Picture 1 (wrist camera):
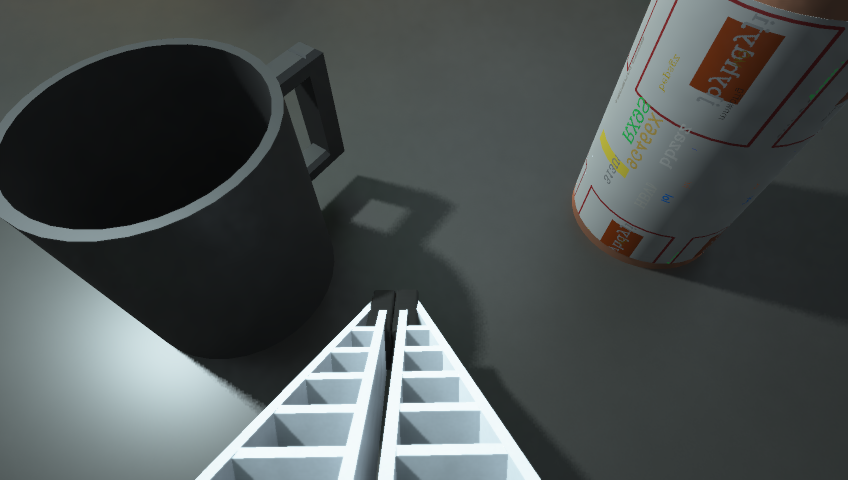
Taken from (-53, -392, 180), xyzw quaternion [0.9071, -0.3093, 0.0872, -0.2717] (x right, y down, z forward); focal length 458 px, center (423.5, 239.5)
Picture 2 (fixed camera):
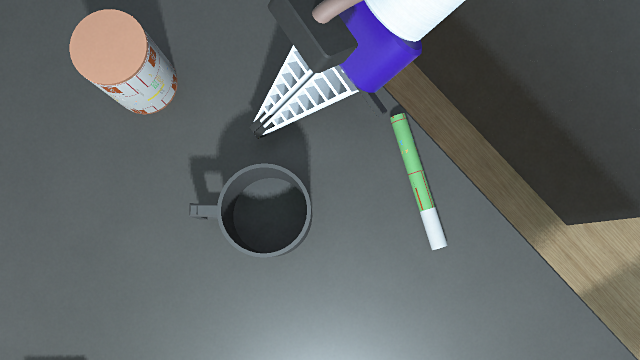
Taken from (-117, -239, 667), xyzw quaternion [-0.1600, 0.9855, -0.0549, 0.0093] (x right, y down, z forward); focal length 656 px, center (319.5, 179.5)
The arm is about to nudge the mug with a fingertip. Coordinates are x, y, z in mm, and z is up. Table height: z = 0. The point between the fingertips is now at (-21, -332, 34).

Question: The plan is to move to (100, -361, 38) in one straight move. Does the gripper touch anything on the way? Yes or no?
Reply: Yes

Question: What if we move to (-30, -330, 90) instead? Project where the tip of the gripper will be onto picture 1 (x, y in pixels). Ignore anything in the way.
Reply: (348, 223)

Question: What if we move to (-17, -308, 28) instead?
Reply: (369, 264)

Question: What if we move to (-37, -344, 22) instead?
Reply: (383, 374)

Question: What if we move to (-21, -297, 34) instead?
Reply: (342, 240)

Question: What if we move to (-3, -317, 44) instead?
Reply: (412, 236)

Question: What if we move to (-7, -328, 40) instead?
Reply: (423, 270)

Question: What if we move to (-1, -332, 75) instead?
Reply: (444, 207)

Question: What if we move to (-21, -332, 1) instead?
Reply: (401, 342)
